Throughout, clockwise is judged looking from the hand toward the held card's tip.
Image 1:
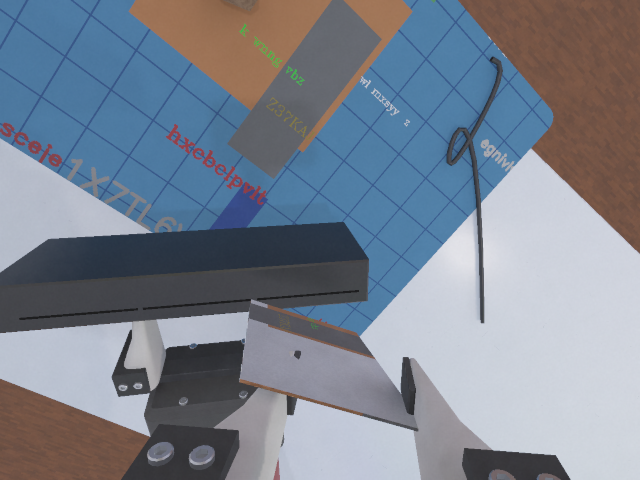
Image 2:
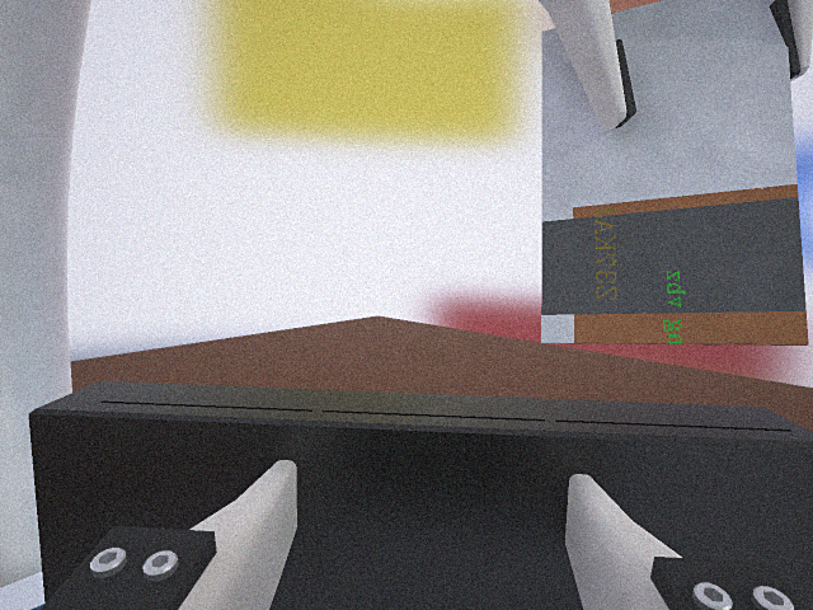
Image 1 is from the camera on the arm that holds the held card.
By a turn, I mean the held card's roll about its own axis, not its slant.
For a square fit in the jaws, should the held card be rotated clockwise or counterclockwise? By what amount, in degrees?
18° counterclockwise
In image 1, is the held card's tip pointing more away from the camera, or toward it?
away
